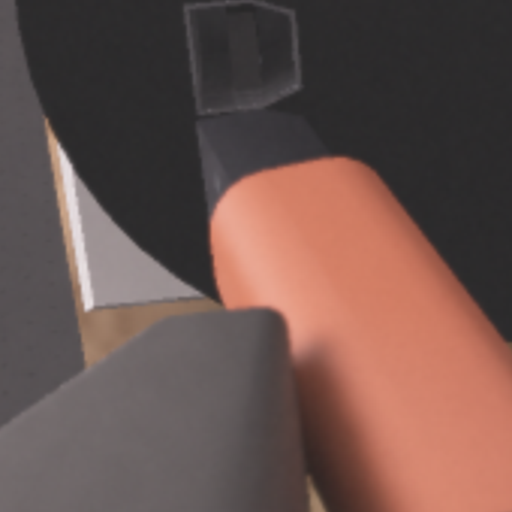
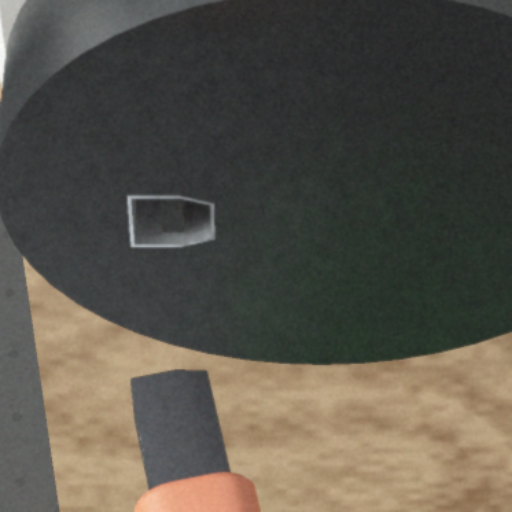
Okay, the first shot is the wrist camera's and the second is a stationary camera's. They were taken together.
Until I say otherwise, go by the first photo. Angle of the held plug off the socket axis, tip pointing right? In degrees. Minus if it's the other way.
-12

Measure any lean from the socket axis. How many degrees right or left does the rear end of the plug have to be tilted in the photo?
12° left.

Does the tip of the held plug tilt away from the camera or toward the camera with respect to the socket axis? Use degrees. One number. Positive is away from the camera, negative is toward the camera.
1
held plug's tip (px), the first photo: (254, 163)
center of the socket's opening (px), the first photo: (244, 55)
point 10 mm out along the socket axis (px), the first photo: (247, 105)
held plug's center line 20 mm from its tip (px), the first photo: (336, 295)
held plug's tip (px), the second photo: (169, 390)
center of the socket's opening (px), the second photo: (171, 221)
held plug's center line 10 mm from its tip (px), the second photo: (190, 483)
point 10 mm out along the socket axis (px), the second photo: (169, 307)
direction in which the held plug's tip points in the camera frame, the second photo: [-0.24, -0.79, 0.57]
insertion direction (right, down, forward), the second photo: [-0.03, -0.81, 0.59]
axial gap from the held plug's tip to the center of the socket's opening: 18.8 mm
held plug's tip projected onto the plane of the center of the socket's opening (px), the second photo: (174, 224)
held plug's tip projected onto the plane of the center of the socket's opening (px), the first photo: (248, 61)

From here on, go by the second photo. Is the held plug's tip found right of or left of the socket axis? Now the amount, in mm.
0.3 mm right
